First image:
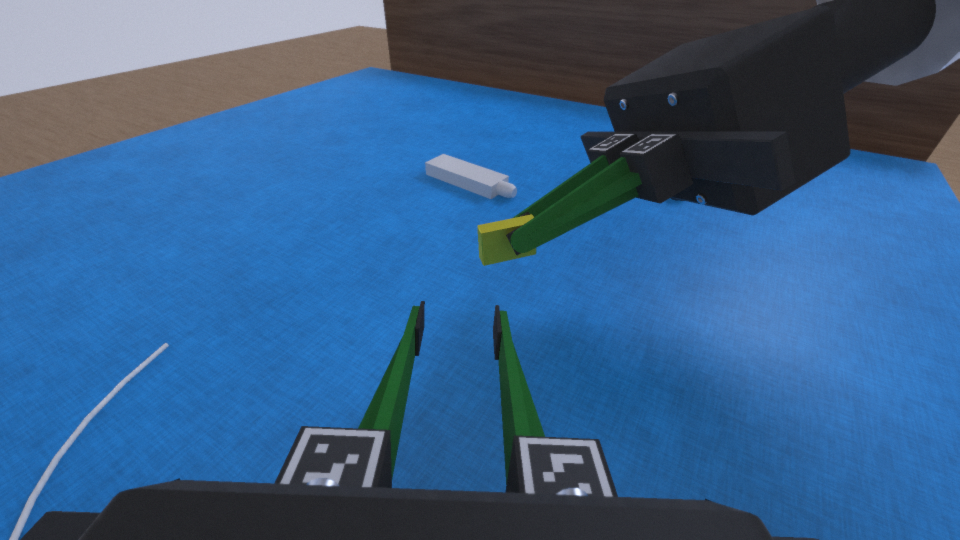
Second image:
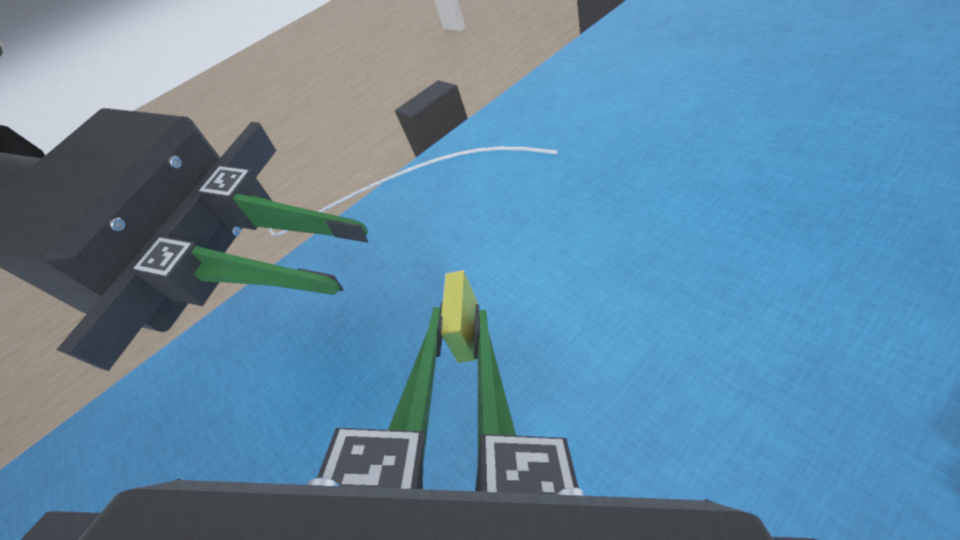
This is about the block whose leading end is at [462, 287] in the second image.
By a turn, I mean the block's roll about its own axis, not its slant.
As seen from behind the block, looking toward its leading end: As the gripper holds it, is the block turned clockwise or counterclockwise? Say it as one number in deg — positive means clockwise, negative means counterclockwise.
-20
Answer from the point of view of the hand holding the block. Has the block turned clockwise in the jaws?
no
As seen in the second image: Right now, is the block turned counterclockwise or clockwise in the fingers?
counterclockwise
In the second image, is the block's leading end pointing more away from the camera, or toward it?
away
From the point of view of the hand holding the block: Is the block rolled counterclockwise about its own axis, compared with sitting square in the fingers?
yes
